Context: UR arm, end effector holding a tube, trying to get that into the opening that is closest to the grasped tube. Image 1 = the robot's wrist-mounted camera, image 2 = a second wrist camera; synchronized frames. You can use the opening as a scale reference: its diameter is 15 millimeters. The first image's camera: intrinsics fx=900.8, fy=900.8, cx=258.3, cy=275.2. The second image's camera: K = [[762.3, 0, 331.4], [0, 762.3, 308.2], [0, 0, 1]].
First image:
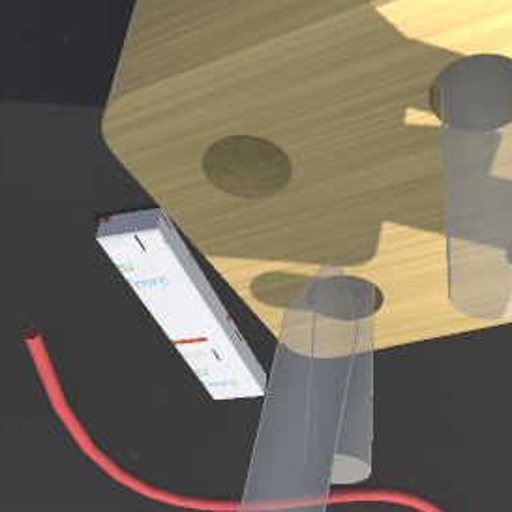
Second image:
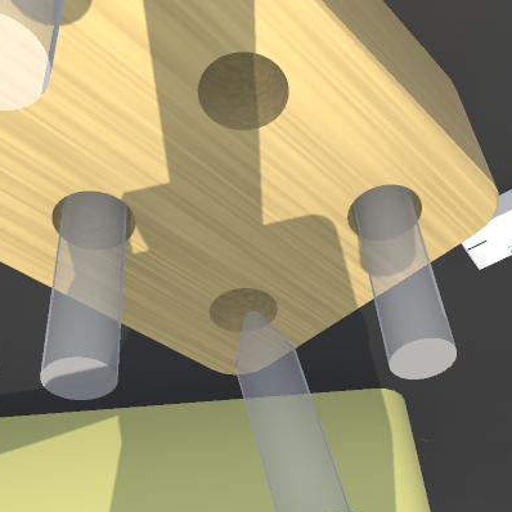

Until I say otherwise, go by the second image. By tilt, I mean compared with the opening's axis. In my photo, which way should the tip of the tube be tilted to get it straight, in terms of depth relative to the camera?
Away from the camera
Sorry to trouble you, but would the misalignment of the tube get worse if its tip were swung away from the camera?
No
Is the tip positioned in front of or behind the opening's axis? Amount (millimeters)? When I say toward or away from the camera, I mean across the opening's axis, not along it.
16.0 mm in front
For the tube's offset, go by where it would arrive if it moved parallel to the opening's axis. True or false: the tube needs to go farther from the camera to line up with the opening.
True
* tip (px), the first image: [332, 264]
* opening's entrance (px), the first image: [246, 167]
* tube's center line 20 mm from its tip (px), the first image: [309, 379]
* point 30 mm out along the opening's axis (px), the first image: [225, 317]
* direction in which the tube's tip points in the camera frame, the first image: [0.21, -0.86, 0.46]
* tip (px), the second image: [251, 315]
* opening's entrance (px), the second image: [243, 310]
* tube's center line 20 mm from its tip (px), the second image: [279, 404]
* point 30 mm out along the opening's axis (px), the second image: [253, 427]
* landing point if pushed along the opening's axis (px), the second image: [246, 260]
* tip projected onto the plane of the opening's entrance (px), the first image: [336, 195]
